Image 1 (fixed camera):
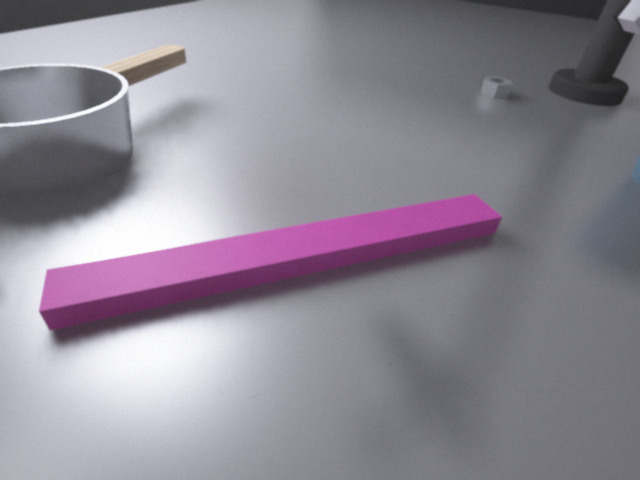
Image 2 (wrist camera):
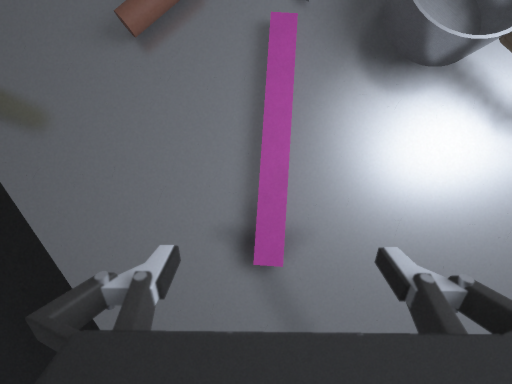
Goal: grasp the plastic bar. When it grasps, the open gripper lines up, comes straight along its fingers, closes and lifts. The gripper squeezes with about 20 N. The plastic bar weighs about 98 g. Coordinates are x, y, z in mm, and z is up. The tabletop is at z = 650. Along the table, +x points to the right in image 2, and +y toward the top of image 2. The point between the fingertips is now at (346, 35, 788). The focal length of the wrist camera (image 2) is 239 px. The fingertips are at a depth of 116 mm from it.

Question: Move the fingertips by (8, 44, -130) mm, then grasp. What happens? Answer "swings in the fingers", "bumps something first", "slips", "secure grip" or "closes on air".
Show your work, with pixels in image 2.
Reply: Open fingertips: (229, 189) and (320, 189)
Their height above the table: 7 mm
Way in: clear.
The fingers overlap it by 10 mm from their tips.
Width at the pads: 29 mm
Once gripped, the pads press on it head-on.
Weight: about 98 g
Center of mass: (276, 135)
The pads can hold that.
Answer: secure grip

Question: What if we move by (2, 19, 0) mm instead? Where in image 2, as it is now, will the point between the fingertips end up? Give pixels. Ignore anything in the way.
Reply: (282, 214)

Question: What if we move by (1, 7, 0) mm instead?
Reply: (280, 239)

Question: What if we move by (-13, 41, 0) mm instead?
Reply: (250, 170)

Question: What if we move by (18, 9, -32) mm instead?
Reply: (302, 229)
